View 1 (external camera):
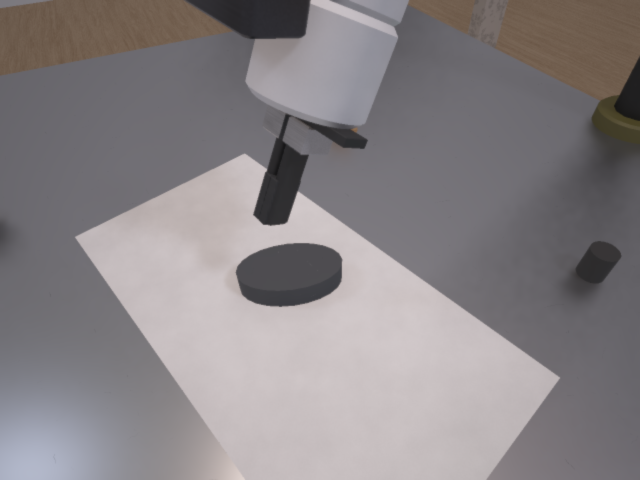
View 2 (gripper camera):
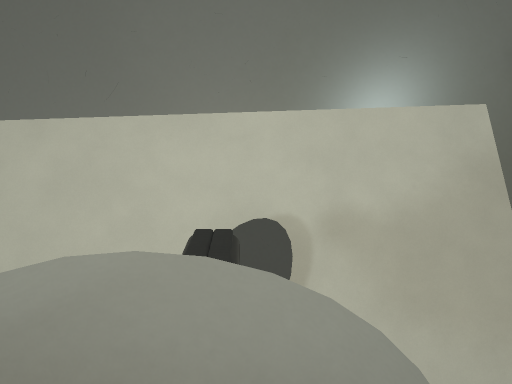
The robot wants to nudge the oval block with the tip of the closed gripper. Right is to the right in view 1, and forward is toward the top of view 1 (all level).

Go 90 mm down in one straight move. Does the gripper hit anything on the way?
Yes
